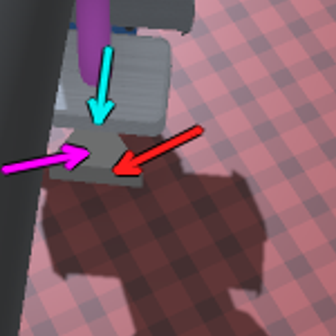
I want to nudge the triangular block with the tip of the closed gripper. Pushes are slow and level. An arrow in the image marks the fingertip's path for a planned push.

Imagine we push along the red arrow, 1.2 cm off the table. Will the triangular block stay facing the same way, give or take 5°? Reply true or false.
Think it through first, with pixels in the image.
The push goes from [198, 130] to [117, 170].
In the image, it goes mostly left.
The center of mass is at [96, 153]. Projected to the push's height, it's at [95, 149].
The push's line passes below the center of mass.
Pushing left, below the center of mass, turns it clockwise.
Answer: false
